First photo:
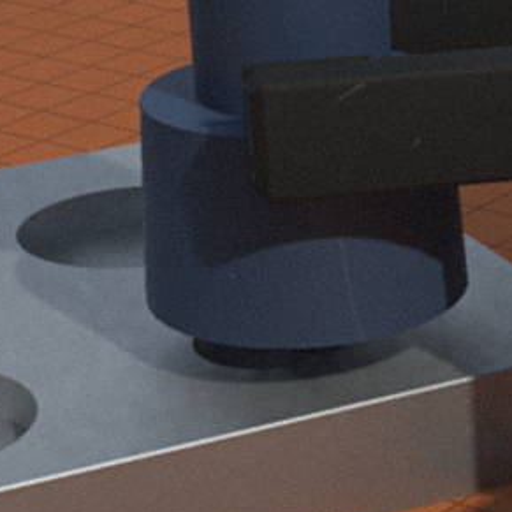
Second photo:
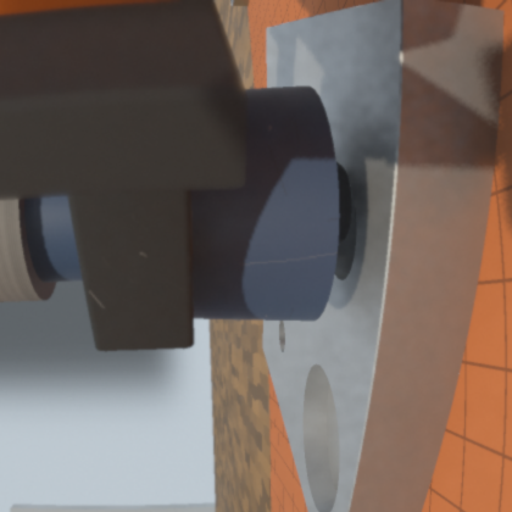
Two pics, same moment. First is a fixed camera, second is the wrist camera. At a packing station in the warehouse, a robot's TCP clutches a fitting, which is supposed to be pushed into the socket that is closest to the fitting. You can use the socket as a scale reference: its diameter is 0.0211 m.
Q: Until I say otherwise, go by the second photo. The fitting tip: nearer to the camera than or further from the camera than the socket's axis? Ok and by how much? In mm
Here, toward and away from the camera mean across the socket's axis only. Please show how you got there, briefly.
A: The second photo: tip at (340, 203), socket at (339, 225)
The first photo: tip at (310, 330), socket at (270, 338)
Let g be the gap along the axis, d the offset away from the second photo's camera, and s the offset downward in the second photo
s ≈ -4.2 mm
In the second photo it looks -0.3 mm out along the axis: 0.96 g + 0.28 d + 0.01 s = -0.3
In the first photo it looks 5.4 mm across the axis (right is positive): -0.62 d - 0.79 s = 5.4
Solving: g = 0.7 mm, d = -3.4 mm
Final answer: nearer, 3.4 mm
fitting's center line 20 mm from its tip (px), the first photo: (300, 189)
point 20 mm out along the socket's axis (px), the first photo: (260, 197)
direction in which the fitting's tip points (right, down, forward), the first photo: [0.05, 0.89, 0.44]
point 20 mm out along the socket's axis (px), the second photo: (236, 227)
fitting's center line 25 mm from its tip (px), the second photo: (205, 205)
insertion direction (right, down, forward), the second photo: [1.00, -0.04, 0.01]
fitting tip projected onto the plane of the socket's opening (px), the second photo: (344, 203)
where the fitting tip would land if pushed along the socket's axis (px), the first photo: (310, 335)
